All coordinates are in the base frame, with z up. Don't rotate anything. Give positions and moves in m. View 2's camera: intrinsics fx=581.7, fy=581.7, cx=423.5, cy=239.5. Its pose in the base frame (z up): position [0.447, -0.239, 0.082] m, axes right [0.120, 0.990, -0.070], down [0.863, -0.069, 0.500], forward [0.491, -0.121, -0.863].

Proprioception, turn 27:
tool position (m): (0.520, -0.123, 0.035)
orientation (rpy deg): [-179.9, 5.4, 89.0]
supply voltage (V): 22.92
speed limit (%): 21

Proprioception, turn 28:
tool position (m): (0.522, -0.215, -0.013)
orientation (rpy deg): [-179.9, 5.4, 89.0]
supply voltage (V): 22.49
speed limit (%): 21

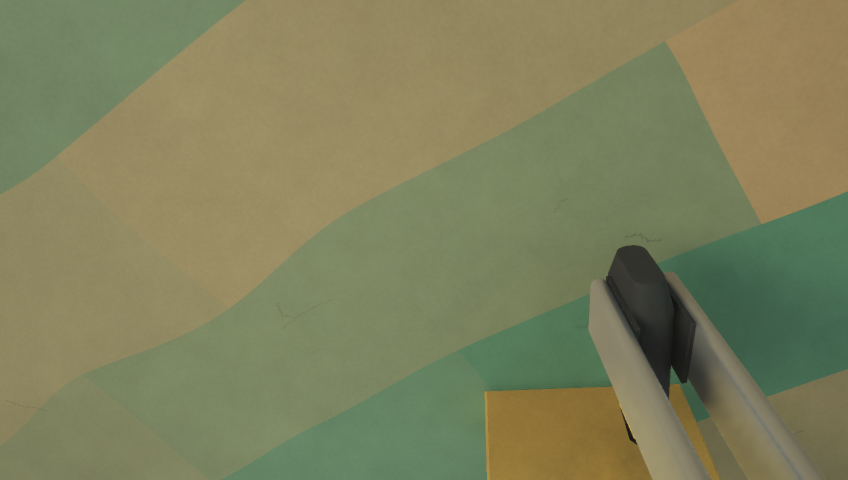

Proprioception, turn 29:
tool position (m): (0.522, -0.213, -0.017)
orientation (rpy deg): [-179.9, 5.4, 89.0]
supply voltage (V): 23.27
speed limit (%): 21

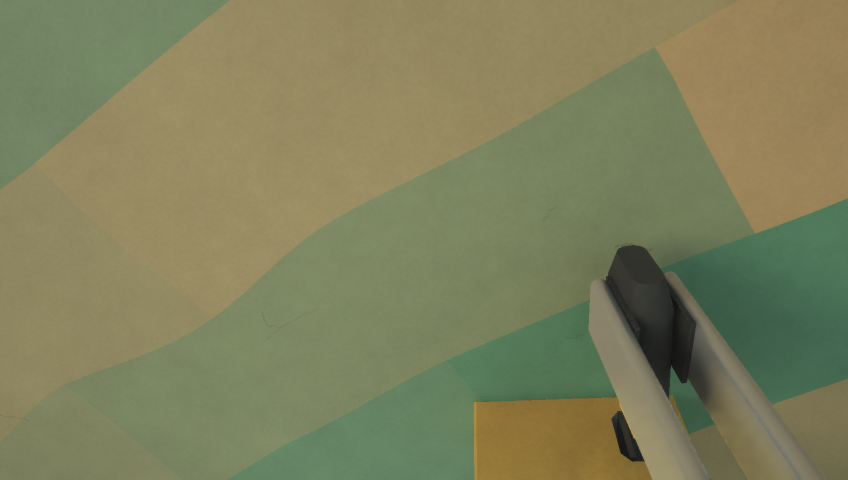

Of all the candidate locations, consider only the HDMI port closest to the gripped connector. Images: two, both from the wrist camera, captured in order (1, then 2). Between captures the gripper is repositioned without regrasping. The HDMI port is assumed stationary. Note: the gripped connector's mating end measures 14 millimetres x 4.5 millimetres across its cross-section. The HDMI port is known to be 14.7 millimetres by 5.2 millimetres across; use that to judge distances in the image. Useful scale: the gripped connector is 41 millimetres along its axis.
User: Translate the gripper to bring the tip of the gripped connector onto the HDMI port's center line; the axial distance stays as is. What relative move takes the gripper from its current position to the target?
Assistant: (0.000, -0.001, -0.002)

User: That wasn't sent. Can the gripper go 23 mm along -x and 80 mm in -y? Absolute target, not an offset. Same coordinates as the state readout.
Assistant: (0.499, -0.293, -0.017)
